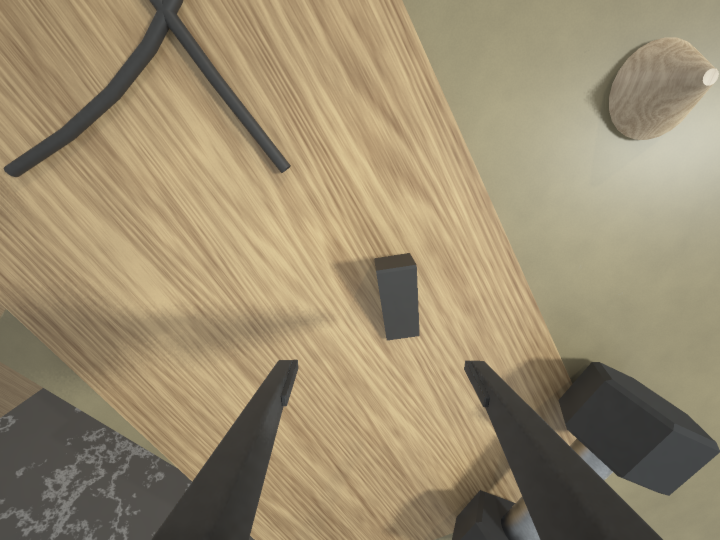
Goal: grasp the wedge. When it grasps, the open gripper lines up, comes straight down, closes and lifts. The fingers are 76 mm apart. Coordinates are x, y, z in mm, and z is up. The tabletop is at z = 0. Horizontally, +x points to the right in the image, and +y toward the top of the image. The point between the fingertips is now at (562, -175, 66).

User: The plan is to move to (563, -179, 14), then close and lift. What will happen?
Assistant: The fingers miss it, and close on air.

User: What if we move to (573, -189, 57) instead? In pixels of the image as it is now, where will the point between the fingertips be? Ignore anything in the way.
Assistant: (401, 376)

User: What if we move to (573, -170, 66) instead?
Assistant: (405, 353)

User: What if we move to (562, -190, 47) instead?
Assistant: (378, 364)
